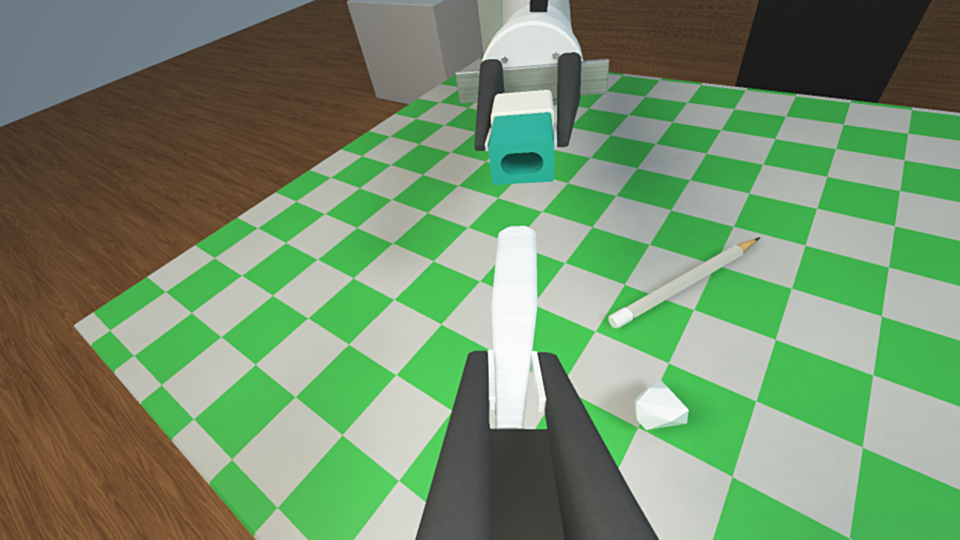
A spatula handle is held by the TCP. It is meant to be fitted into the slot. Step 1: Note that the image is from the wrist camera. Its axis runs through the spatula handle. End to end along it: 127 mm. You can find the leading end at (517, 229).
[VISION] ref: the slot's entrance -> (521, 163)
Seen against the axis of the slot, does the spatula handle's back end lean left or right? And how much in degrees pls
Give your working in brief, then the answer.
Leading end at (517, 229)
50 mm back along its center line: (513, 320)
If it were straight, that would be at (513, 320)
The difference has a component of 0.3 px right
At about 3.21 px/mm, that's 0.3 / 3.21 = 0.1 mm
Its back end leans asin(0.1 / 50) = 0° that way
So: 0°
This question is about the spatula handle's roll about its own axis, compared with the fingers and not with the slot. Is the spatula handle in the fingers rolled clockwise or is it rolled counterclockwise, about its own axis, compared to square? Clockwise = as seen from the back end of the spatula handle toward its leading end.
counterclockwise
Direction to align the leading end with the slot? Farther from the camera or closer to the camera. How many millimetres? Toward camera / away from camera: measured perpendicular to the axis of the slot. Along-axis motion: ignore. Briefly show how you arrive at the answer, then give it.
Leading end at (517, 229), slot at (521, 163)
Gap along the axis ≈ 47.0 mm
Pushed straight in, it lands at (519, 174)
Its miss has a component of 11.2 px farther from the camera
Scale that way ≈ 1.91 px/mm
Offset = 11.2 / 1.91 = 5.9 mm
So: closer, 5.9 mm
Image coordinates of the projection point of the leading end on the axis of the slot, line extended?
(519, 217)
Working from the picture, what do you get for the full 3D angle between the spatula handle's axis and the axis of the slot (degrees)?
0°
